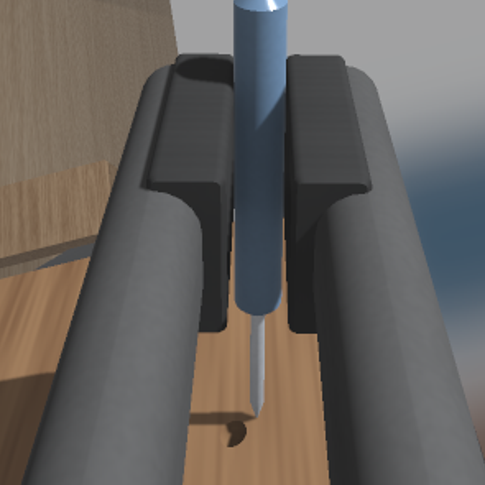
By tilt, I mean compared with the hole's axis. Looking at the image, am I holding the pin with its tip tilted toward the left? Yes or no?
Yes

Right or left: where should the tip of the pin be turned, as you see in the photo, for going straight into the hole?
right

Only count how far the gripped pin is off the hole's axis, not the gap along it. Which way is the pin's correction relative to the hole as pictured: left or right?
Left

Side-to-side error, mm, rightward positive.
3.6 mm
